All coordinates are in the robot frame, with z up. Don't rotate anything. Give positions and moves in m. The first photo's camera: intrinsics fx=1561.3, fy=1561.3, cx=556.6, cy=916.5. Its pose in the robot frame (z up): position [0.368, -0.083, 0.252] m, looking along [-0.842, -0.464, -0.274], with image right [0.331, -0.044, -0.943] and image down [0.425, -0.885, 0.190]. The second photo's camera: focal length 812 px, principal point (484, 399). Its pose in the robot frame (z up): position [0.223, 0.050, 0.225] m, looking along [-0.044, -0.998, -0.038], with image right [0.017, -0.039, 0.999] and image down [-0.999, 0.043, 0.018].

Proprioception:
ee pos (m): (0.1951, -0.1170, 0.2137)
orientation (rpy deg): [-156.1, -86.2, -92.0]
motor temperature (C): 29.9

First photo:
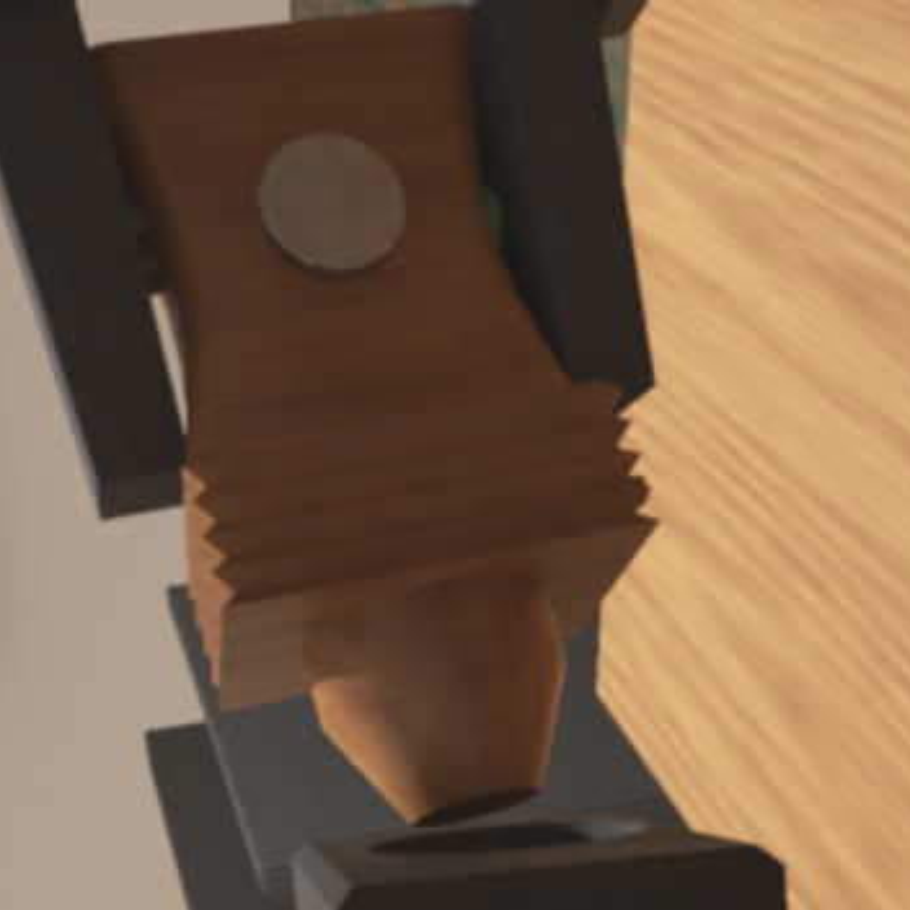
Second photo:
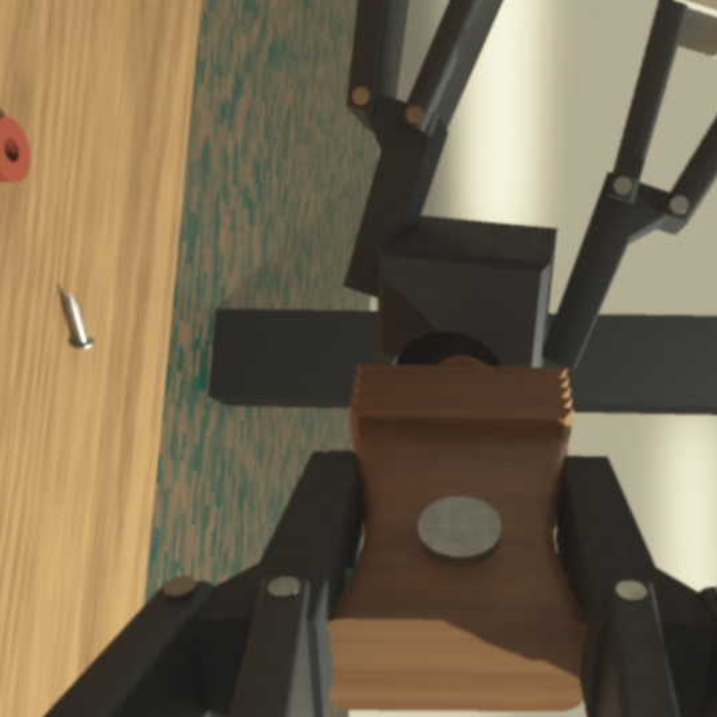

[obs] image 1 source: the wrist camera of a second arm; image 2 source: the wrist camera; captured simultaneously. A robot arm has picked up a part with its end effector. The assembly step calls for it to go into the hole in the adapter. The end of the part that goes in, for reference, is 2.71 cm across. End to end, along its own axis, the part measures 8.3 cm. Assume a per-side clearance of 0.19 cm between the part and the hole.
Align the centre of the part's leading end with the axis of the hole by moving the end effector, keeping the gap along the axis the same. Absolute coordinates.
(0.1910, -0.1187, 0.2095)
